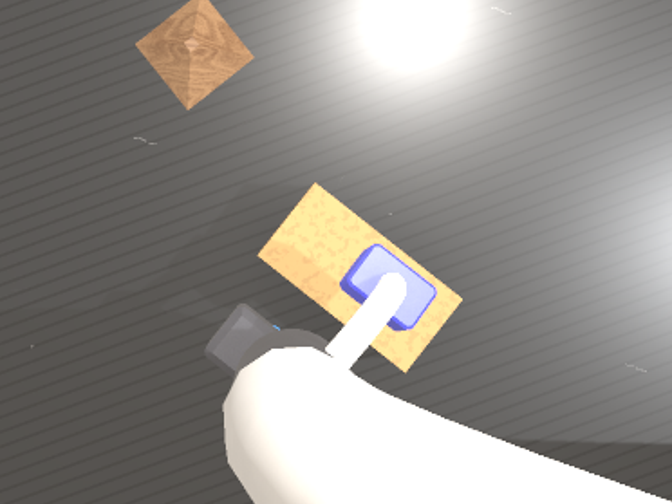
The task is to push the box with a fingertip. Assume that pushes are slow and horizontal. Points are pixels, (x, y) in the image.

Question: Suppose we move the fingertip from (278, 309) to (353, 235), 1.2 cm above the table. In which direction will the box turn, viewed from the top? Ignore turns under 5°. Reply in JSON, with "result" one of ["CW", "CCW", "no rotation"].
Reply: {"result": "CW"}
